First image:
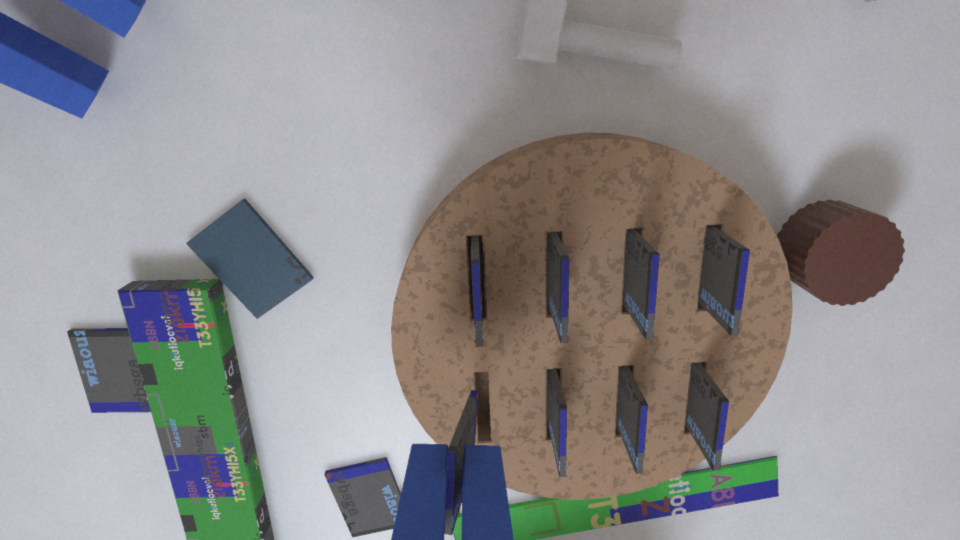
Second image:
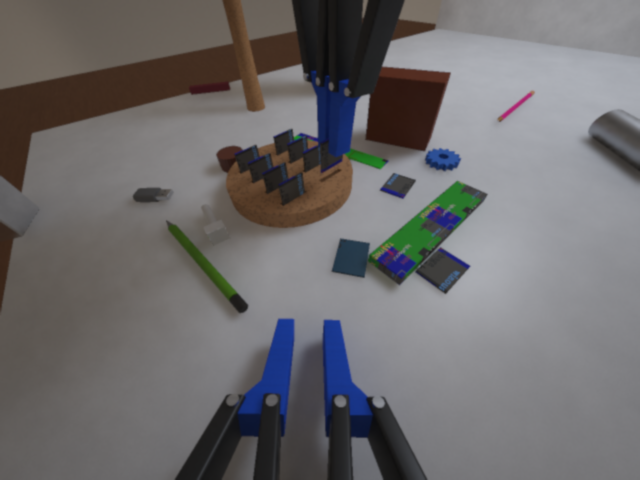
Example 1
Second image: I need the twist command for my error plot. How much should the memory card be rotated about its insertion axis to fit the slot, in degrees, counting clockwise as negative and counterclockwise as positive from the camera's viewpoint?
5°
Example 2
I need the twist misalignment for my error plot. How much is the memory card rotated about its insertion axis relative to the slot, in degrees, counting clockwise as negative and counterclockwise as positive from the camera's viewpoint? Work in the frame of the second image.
-5°
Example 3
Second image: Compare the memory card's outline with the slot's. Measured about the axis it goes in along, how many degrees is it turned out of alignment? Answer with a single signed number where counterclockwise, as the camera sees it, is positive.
-5 degrees
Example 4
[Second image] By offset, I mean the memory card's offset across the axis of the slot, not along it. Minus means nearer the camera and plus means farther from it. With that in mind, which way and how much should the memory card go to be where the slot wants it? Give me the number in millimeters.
+3.3 mm
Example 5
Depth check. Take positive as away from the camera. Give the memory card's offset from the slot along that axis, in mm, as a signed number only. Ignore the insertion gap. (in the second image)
-3.3
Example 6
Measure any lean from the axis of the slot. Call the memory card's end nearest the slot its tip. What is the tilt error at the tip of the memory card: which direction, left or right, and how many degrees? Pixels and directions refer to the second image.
Left, 2°
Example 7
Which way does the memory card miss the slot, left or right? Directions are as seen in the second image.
right
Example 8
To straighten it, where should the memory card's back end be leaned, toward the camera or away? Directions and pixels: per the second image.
It should be leaned away from the camera.
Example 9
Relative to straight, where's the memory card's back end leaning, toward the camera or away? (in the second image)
It's leaning toward the camera.
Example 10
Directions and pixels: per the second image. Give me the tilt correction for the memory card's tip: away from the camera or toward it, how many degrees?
Toward the camera, 11°
